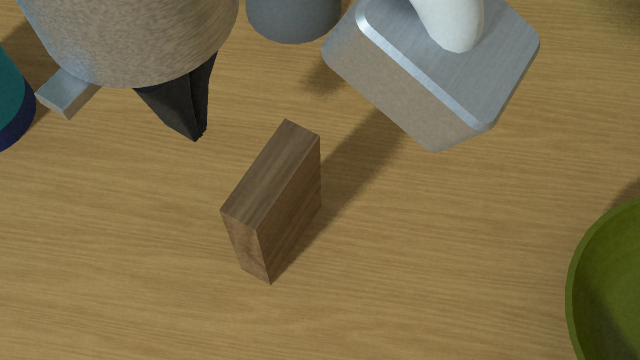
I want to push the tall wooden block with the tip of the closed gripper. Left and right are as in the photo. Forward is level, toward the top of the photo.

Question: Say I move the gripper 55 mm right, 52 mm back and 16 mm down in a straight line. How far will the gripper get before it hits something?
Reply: About 28 mm
